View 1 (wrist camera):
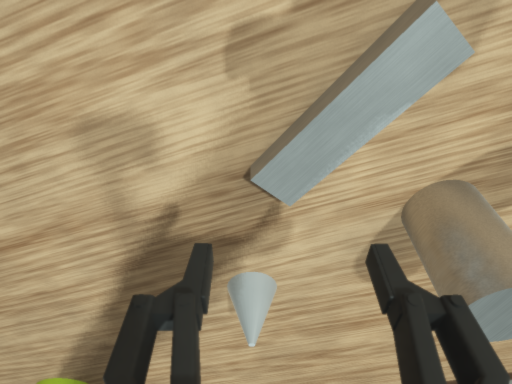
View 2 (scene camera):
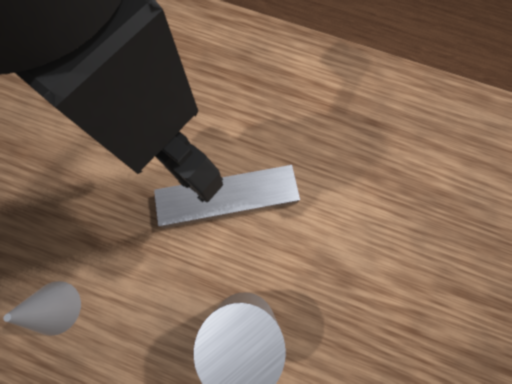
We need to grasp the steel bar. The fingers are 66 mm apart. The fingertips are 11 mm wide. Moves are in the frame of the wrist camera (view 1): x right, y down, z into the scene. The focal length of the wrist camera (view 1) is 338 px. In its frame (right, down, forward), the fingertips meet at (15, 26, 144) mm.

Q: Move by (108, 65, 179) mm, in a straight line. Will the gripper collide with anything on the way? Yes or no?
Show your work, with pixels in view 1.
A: Path of the gripper's tip: (290, 252) to (383, 286)
Height above the table: 100 mm to 1 mm
After 84 mm, a finger hits the steel cylinder at (458, 314).
Answer: Yes

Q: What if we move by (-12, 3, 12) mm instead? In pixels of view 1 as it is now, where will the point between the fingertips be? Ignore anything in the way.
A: (261, 254)

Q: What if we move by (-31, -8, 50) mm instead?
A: (227, 223)
